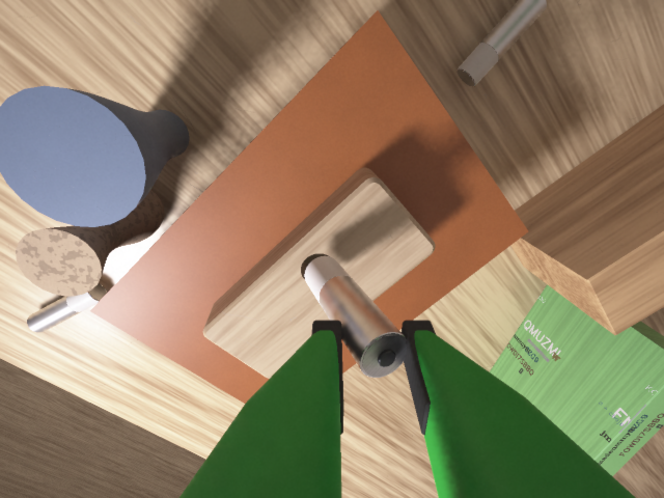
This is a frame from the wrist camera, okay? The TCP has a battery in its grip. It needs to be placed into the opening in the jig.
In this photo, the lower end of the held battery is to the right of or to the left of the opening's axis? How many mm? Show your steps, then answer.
Tip at (322, 272), opening at (318, 269)
Gap along the axis ≈ 8.0 mm
Pushed straight in, it lands at (320, 263)
Its miss has a component of 2.9 px right
Scale that way ≈ 2.44 px/mm
Offset = 2.9 / 2.44 = 1.2 mm
So: Right, 1.2 mm
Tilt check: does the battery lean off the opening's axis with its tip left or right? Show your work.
Tip at (322, 272)
50 mm back along its center line: (385, 356)
If it were straight, that would be at (336, 369)
The difference has a component of 50.6 px right
At about 3.93 px/mm, that's 50.6 / 3.93 = 12.9 mm
Its tail end leans asin(12.9 / 50) = 15° that way, so its tip points left
So: Left
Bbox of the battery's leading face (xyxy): [304, 255, 339, 288]
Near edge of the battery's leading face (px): (319, 256)
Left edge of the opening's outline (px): (300, 272)
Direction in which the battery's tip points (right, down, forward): [-0.36, -0.37, 0.86]
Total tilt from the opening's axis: 15°
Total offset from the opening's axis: 3.1 mm
